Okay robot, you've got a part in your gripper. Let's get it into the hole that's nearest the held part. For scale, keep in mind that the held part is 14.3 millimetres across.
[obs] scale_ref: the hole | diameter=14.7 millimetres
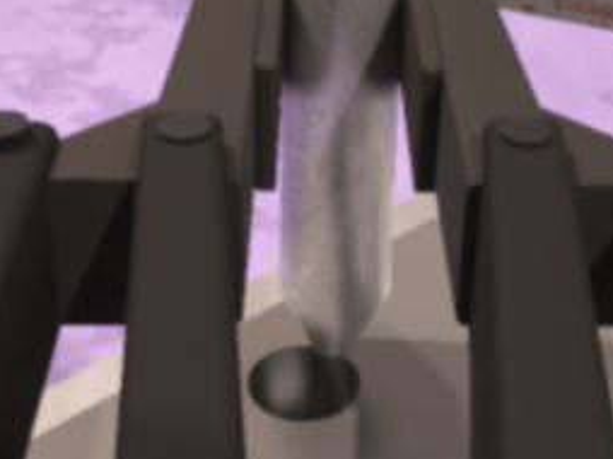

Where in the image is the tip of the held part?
[332, 346]

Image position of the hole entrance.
[304, 381]

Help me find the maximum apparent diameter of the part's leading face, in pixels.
38

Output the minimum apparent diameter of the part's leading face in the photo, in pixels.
19

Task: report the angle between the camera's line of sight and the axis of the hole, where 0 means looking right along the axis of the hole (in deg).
49

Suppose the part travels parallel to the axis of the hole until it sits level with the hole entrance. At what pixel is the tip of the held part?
[331, 368]

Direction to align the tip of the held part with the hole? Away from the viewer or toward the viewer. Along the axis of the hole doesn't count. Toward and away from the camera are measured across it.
toward

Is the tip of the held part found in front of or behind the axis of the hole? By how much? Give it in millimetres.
2.7 mm behind

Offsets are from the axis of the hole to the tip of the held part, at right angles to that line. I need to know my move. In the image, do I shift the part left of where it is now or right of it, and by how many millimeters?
Left of it, 3.6 mm

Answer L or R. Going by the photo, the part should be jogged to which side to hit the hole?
L

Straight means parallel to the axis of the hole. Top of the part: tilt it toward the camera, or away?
Toward

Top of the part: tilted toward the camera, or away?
Away
